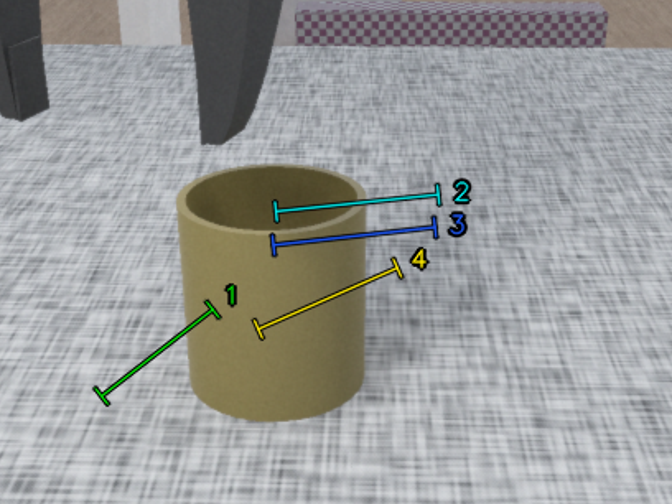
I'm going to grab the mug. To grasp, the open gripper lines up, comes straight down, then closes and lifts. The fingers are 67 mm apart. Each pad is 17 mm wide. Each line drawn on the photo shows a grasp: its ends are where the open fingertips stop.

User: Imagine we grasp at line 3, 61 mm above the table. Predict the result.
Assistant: It's held firmly, and lifts cleanly.
